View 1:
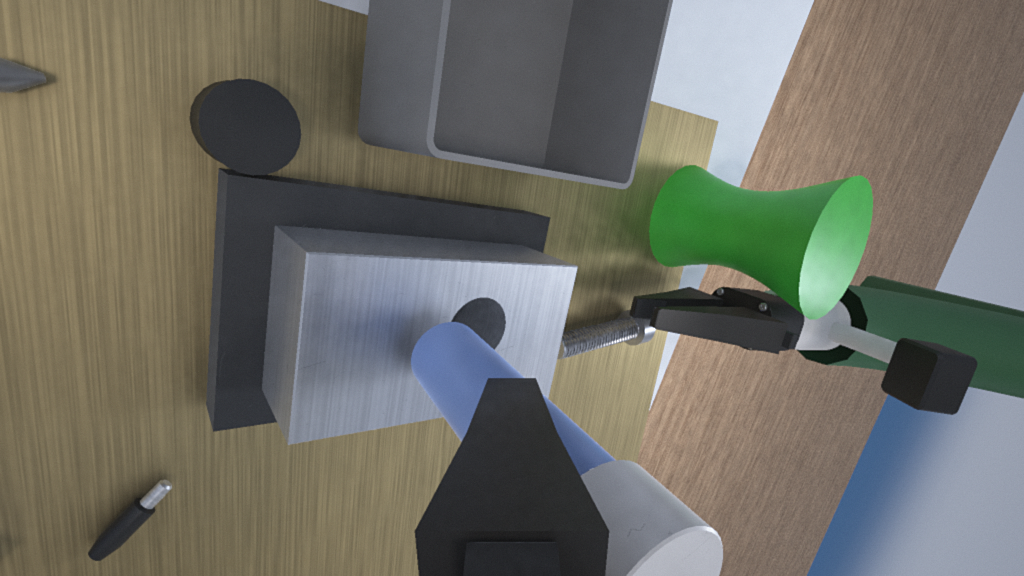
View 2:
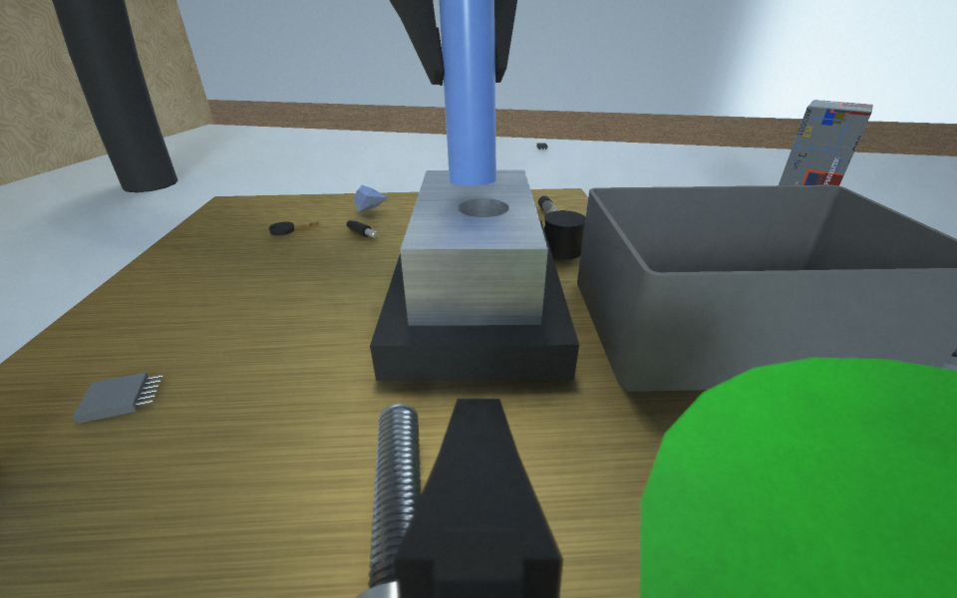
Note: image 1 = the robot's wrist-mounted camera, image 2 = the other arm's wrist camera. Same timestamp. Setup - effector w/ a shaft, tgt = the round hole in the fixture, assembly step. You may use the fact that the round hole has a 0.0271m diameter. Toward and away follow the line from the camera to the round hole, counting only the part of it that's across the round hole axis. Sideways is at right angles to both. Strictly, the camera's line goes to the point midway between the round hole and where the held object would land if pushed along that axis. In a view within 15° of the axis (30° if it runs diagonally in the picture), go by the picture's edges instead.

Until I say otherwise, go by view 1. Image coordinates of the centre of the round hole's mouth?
[477, 330]

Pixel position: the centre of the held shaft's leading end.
[446, 355]

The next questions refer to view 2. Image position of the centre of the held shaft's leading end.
[472, 180]

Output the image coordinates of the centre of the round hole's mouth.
[483, 207]

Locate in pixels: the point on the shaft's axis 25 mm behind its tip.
[471, 132]

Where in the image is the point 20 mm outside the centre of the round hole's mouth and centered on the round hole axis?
[483, 169]

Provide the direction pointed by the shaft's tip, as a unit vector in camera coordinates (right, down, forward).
[0.03, 0.90, 0.43]

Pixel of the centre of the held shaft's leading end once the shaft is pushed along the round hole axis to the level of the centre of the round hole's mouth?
[472, 195]

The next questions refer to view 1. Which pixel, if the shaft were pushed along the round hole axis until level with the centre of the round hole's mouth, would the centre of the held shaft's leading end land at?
[434, 346]

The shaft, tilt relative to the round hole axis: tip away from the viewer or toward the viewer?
Away

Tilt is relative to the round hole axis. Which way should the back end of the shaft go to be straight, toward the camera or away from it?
Away from the camera, by 5°.

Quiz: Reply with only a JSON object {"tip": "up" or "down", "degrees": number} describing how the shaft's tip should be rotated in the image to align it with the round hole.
{"tip": "down", "degrees": 5}

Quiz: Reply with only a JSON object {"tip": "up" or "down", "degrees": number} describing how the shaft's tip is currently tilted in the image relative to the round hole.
{"tip": "up", "degrees": 5}

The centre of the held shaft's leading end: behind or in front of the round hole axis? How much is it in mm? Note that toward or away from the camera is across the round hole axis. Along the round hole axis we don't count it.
12.1 mm in front

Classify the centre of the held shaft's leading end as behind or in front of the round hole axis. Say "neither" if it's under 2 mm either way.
In front

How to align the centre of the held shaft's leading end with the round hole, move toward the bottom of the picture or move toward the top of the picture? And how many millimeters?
14.6 mm up

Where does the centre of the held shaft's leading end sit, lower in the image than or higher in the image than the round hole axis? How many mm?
14.6 mm lower

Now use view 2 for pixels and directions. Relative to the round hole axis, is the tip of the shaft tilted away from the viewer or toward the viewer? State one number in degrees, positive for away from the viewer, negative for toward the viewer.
-7

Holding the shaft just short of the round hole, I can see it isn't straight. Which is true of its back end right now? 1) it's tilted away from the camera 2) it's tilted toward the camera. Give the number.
1

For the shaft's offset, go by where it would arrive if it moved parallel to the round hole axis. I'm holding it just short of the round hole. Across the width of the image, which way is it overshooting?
To the left.

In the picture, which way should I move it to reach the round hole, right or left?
right
